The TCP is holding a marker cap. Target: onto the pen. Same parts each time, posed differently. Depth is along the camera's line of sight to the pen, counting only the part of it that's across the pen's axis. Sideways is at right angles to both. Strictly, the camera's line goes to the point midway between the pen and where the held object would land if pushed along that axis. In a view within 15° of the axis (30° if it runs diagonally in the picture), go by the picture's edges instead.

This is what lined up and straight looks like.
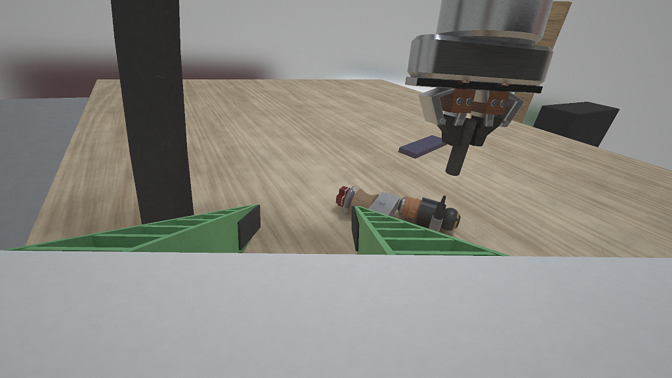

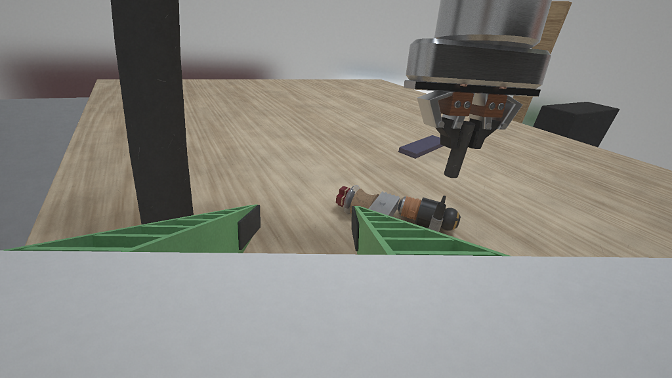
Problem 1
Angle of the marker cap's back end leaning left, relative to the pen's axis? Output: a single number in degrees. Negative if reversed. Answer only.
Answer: 0
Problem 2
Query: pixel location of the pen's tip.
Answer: (444, 196)
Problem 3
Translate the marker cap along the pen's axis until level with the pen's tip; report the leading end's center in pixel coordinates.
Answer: (444, 196)
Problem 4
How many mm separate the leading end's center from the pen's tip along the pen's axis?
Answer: 21.7 mm

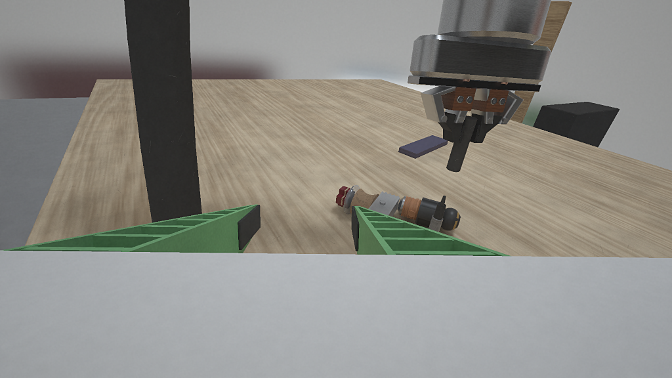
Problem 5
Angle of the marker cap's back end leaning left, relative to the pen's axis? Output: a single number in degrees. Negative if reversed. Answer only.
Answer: 0
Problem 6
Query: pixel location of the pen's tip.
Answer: (444, 196)
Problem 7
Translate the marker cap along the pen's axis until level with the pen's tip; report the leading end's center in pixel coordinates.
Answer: (445, 192)
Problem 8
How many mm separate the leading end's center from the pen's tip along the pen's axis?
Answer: 24.1 mm

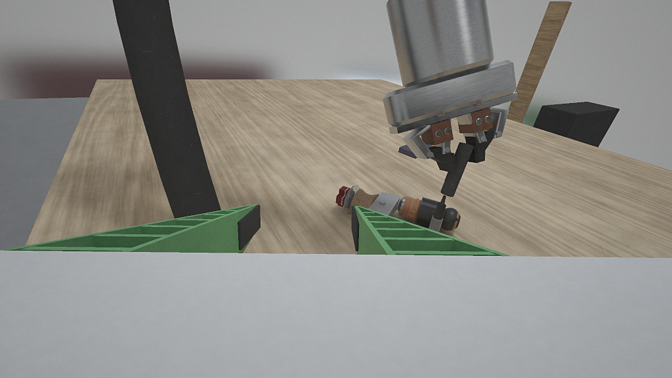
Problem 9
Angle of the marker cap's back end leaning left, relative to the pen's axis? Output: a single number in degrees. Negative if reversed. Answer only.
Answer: -3
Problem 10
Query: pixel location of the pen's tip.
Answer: (444, 196)
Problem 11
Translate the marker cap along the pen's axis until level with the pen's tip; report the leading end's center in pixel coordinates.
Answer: (446, 196)
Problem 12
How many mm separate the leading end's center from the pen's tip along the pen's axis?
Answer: 2.5 mm

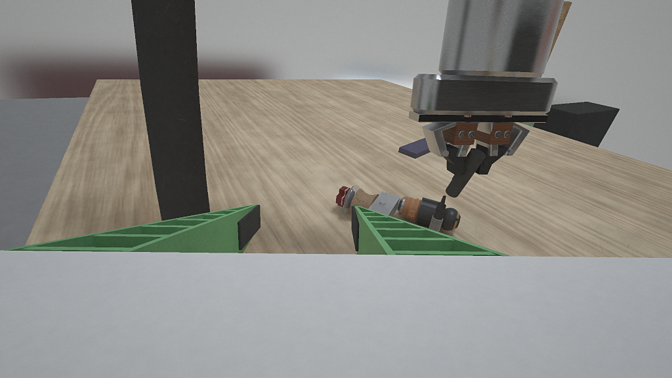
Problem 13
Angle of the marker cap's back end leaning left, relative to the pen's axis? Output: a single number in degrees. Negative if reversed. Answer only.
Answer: -12
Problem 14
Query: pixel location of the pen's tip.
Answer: (444, 196)
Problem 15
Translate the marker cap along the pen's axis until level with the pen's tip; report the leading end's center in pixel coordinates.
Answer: (450, 196)
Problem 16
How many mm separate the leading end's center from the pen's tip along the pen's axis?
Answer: 3.9 mm

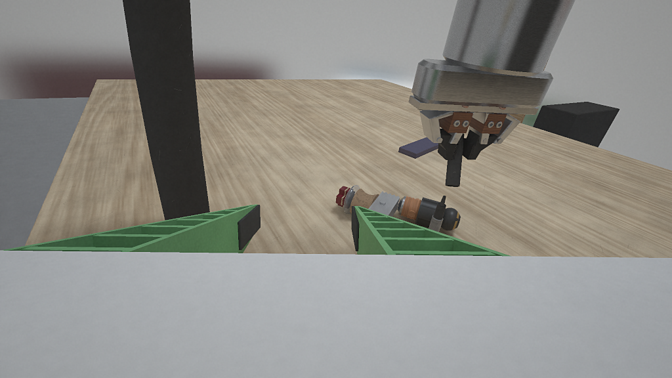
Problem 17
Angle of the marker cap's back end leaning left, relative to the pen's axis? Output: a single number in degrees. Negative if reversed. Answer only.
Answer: 12
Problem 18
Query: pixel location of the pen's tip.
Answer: (444, 196)
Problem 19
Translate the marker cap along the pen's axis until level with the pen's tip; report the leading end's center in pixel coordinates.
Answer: (448, 197)
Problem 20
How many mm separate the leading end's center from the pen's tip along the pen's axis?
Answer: 12.4 mm
